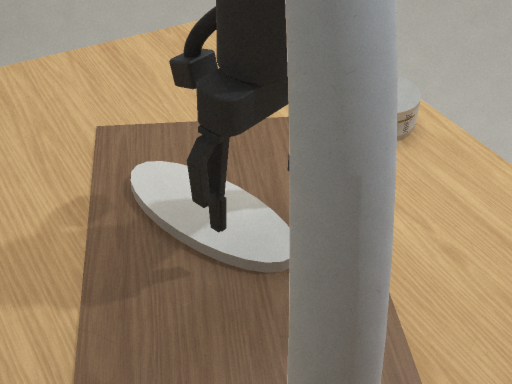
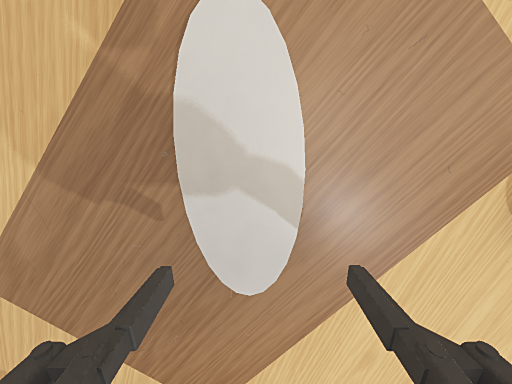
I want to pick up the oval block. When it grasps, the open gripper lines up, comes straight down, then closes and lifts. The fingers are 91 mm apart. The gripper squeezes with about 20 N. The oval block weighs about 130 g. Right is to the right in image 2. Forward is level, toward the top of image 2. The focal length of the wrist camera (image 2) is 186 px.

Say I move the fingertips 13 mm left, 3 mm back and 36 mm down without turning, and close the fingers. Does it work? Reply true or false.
true

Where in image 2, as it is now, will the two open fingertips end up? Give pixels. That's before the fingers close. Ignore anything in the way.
(178, 243) and (305, 242)

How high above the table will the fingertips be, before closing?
9 mm
